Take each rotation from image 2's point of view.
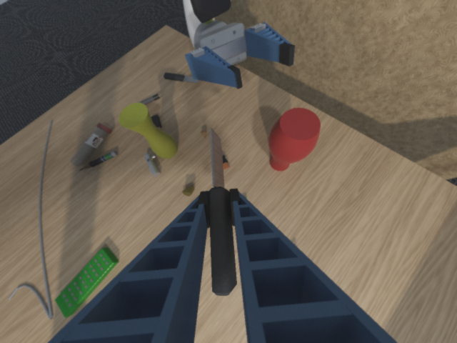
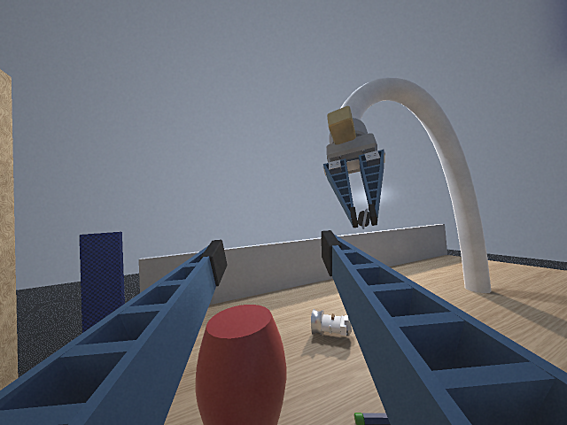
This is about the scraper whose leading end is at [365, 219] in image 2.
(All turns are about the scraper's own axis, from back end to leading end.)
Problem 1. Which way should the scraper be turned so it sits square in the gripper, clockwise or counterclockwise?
Counterclockwise
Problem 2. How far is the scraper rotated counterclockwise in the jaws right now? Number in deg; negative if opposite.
-19
